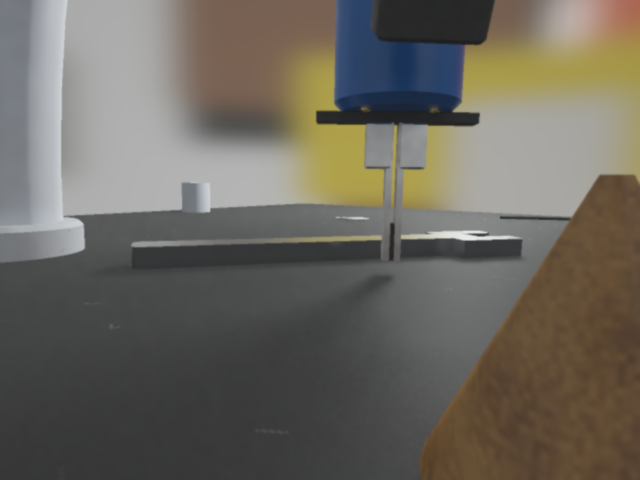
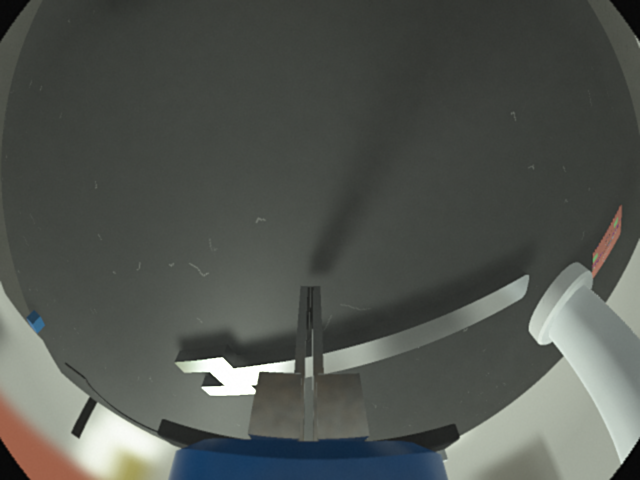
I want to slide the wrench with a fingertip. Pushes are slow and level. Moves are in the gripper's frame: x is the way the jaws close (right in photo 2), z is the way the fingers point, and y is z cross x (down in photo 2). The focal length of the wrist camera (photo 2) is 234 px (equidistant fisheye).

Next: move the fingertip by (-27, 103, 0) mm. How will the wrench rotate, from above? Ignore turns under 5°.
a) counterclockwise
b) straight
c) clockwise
a

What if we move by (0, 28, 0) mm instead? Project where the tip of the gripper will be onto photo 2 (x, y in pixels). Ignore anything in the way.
(309, 331)
